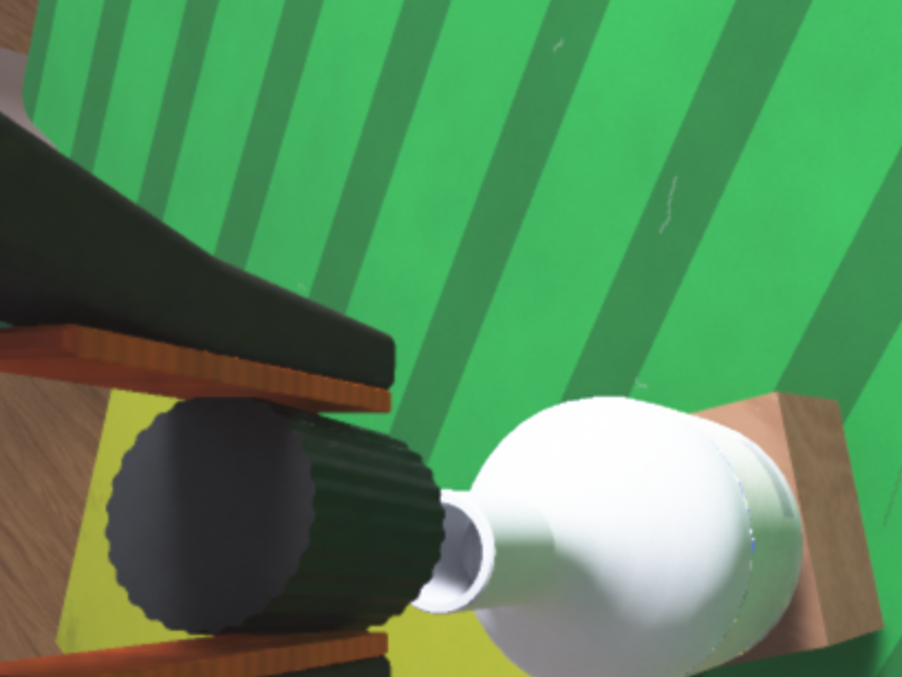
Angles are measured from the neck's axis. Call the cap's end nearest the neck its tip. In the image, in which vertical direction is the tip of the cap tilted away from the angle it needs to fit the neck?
Down
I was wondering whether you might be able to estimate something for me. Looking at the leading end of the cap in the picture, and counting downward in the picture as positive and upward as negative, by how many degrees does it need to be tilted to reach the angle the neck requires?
-5.7°
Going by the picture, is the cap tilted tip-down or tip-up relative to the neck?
tip-down
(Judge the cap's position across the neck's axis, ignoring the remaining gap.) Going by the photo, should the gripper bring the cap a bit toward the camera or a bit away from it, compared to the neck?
A bit away from the camera, 5 mm.
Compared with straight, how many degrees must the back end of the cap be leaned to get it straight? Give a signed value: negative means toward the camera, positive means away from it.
+2.3°
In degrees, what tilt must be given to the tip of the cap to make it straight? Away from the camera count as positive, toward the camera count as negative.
-2.3°
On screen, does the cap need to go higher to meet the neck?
No
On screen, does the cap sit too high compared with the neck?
Yes
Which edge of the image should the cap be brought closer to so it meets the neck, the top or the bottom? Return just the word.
bottom
